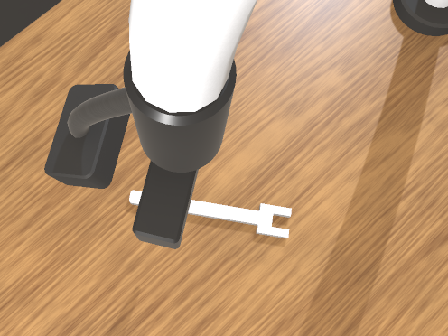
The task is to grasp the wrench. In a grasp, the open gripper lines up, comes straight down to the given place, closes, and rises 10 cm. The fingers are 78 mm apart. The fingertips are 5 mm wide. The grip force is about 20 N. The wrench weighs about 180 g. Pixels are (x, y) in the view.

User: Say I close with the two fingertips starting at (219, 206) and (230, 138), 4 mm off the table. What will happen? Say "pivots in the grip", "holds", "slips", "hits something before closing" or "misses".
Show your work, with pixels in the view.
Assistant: Way in: a finger hits the wrench at (217, 205).
Answer: hits something before closing
